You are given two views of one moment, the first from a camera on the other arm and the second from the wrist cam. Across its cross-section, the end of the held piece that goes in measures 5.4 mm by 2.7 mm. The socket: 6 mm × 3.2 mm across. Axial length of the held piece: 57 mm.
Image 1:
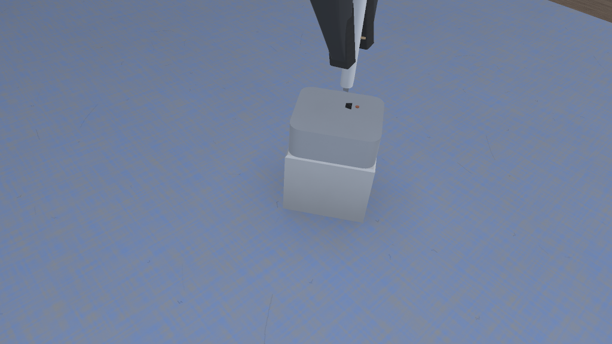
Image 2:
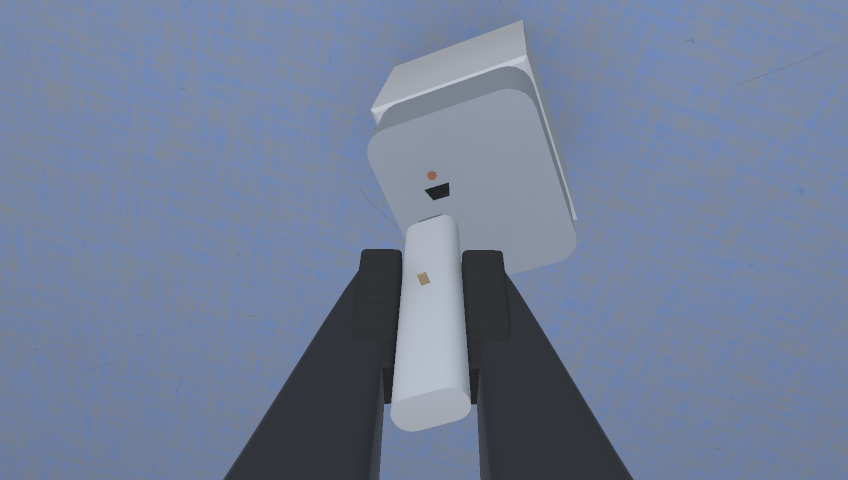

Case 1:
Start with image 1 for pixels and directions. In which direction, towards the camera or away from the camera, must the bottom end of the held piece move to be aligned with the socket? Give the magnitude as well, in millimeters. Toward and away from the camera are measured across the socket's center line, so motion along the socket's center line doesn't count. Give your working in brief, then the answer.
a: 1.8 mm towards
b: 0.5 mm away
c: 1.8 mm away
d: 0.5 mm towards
Image 1: tip at [346, 88], socket at [348, 105]
Image 2: tip at [432, 222], socket at [439, 192]
Let g be the gap along the axis, d the offset away from image 1's camera, and s the offset to the right in image 1
s ≈ -2.6 mm
In image 1 it looks 8.1 mm out along the axis: 0.83 g + 0.56 d = 8.1
In image 2 it looks -0.1 mm across the axis (right is positive): -0.84 d - 0.54 s = -0.1
Solving: g = 8.6 mm, d = 1.8 mm
Final answer: a
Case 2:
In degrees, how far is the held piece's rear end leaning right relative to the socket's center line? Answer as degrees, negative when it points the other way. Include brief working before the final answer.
Tip at [346, 88]
30 mm back along its center line: [354, 35]
If it were straight, that would be at [354, 31]
The difference has a component of 0.2 px left
At about 2.25 px/mm, that's 0.2 / 2.25 = 0.1 mm
Its rear end leans asin(0.1 / 30) = 0° that way
Final answer: 0
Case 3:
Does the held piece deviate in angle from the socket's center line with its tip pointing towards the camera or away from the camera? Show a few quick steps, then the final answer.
If it were straight, the held piece would be seen about 58° from end-on
It's seen about 52° from end-on
Its rear end leans 58 - 52 = 6° towards the camera, so its tip points away from the camera
Final answer: Away
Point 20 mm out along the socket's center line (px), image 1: [354, 70]
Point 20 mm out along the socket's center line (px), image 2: [429, 236]
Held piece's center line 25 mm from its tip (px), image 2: [431, 284]
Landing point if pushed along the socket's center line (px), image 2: [436, 203]
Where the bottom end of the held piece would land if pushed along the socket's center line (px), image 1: [344, 103]
